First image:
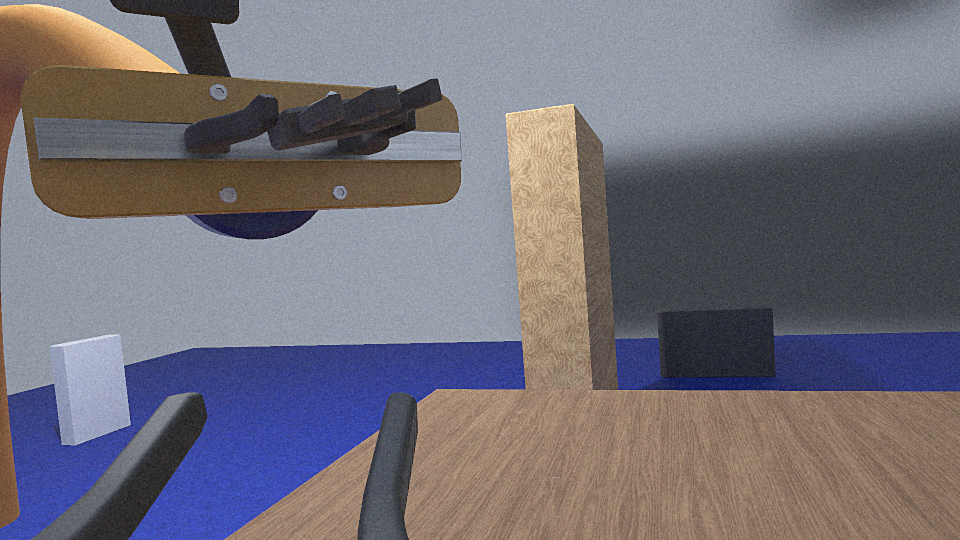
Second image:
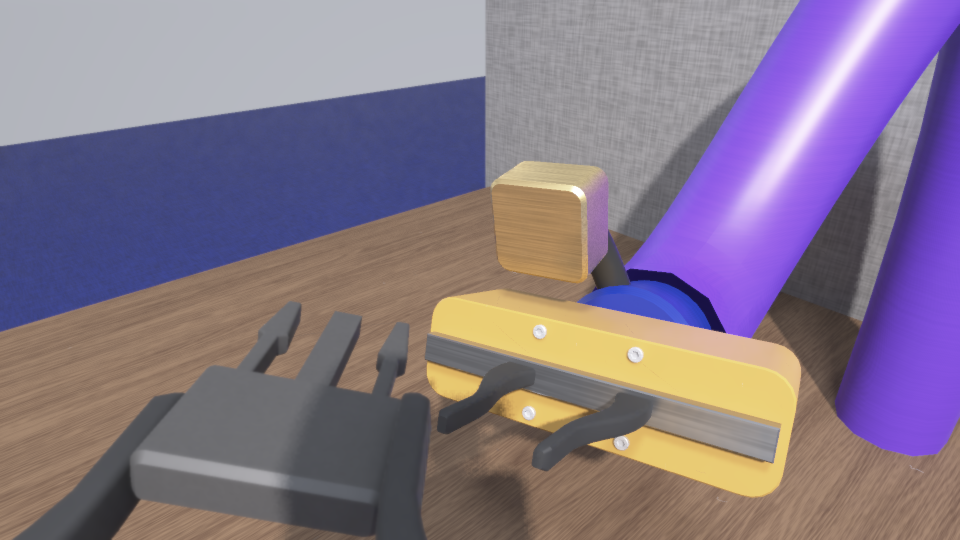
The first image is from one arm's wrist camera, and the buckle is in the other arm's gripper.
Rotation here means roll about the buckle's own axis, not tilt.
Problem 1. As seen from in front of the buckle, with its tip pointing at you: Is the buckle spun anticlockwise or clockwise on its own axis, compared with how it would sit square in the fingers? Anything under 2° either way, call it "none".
Anticlockwise

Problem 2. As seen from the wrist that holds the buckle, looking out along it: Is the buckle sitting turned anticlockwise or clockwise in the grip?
Clockwise
